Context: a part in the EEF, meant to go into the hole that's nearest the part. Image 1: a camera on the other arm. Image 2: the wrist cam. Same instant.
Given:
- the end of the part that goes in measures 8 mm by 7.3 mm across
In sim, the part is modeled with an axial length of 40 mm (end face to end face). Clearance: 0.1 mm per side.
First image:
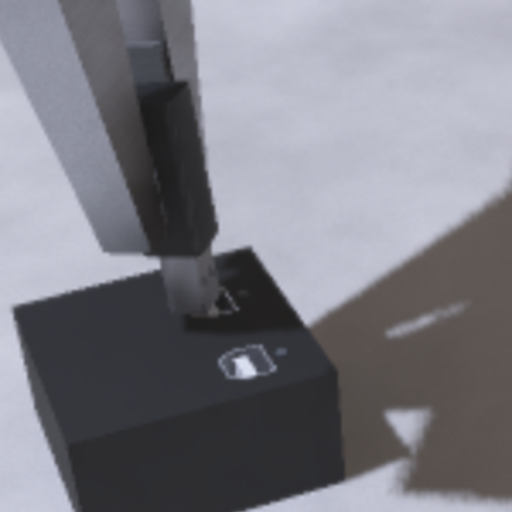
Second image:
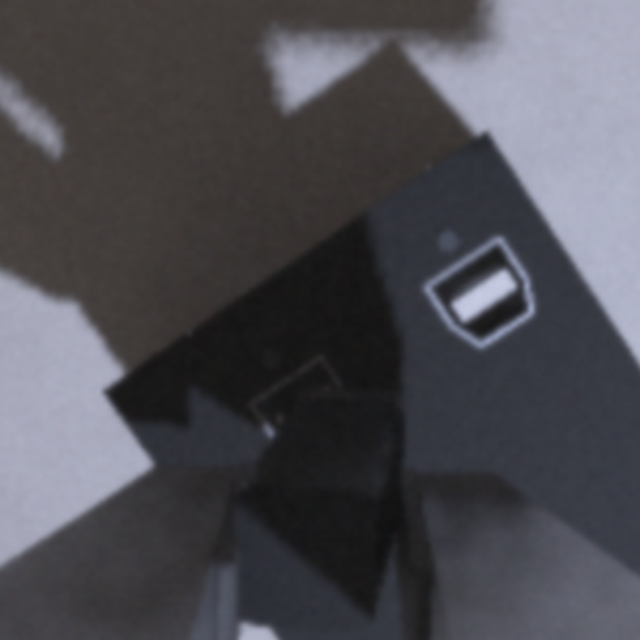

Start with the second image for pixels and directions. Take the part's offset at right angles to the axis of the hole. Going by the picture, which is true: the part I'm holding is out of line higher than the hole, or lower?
lower
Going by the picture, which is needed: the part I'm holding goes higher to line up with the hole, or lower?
higher
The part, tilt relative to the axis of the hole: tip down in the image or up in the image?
Up
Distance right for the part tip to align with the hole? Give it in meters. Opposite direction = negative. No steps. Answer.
-0.005
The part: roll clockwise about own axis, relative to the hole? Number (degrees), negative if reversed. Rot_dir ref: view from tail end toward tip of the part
36
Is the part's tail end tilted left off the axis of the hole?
Yes
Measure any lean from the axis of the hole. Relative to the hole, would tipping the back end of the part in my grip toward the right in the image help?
Yes
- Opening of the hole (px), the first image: [209, 303]
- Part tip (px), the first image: [195, 305]
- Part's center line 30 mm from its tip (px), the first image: [161, 148]
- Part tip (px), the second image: [359, 424]
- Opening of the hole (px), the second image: [308, 412]
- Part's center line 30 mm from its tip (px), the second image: [321, 518]
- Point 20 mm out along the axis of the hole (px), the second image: [293, 447]
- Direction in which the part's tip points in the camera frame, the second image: [0.10, -0.27, 0.96]
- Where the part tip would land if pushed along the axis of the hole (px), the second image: [360, 419]
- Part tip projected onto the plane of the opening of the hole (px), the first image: [197, 319]
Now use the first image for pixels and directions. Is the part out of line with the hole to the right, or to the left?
left
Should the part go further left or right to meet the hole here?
right
